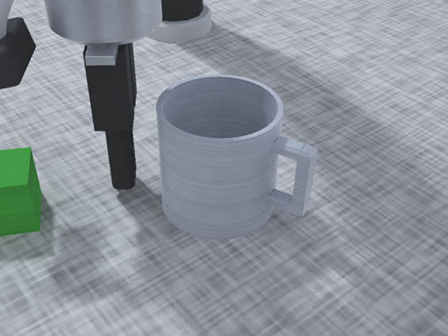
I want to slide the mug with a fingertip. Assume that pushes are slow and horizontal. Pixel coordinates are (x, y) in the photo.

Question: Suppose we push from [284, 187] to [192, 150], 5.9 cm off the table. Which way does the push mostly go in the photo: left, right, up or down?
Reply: left

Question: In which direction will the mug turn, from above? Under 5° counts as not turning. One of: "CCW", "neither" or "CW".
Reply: CW
